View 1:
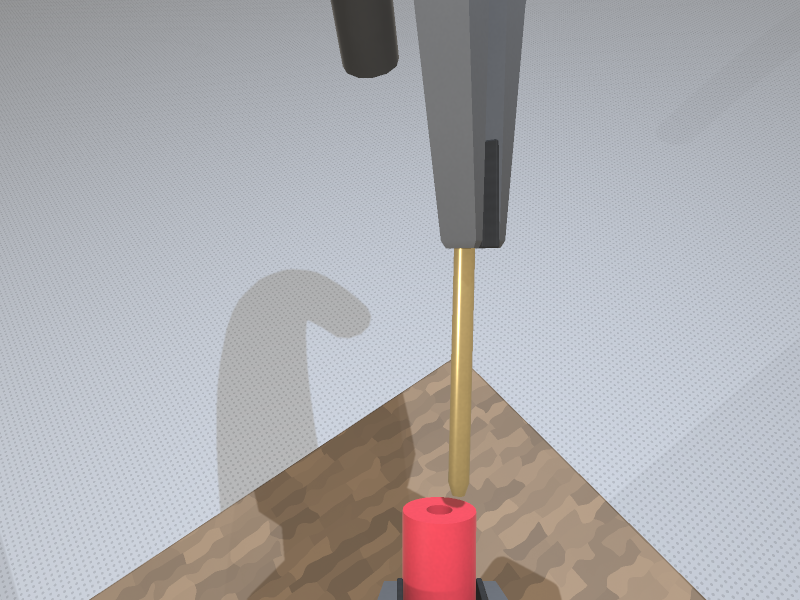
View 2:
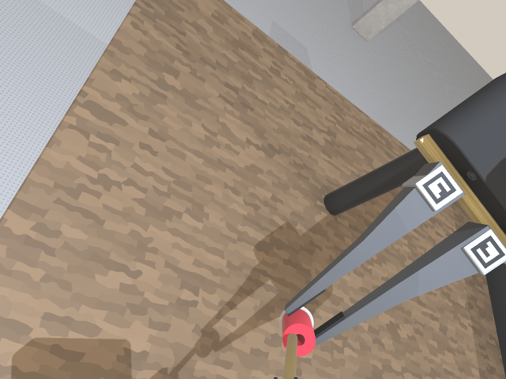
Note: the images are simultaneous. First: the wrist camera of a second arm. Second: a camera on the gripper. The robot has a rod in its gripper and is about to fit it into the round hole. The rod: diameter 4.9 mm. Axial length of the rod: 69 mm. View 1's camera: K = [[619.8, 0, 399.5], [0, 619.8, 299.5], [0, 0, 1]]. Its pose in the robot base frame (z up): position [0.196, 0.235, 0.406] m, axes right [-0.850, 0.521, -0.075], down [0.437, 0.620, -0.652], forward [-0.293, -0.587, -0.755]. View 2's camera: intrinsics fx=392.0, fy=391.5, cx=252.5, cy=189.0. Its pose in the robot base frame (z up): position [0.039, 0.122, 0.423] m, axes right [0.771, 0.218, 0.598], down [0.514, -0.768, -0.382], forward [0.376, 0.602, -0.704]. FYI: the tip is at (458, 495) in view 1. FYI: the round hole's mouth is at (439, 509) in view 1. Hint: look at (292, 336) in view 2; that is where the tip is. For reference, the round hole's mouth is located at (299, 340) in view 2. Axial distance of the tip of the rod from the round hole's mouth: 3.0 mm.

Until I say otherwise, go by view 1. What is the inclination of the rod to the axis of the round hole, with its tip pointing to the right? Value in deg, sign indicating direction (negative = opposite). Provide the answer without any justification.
-1
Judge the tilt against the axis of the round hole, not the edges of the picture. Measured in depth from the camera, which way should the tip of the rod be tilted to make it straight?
Away from the camera
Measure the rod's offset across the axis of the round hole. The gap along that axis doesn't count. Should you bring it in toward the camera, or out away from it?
In toward the camera
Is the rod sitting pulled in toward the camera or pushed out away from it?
Pushed out away from the camera, 1.3 mm.
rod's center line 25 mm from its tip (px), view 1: (461, 383)
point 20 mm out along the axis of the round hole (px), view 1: (439, 421)
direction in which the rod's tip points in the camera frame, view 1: [-0.03, 1.00, -0.04]
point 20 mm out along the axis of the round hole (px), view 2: (301, 356)
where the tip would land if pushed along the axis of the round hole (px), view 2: (292, 333)
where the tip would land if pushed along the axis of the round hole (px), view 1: (458, 508)
